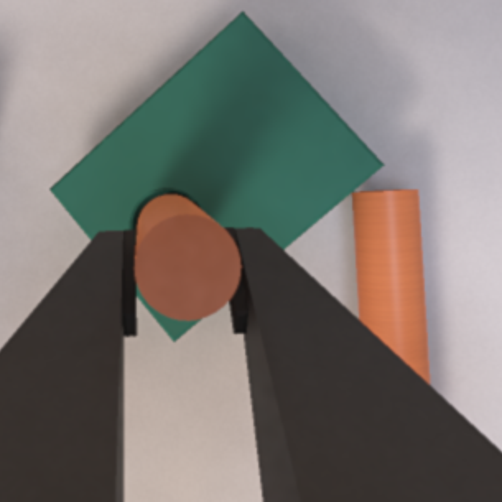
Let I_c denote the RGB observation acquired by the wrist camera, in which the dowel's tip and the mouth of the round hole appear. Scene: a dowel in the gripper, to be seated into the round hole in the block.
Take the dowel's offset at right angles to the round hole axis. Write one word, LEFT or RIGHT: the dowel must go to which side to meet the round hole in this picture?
LEFT
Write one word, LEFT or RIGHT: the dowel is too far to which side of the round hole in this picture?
RIGHT
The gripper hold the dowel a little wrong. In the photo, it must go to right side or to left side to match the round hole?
Left side
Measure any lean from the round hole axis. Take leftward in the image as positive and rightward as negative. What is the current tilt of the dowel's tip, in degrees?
14°
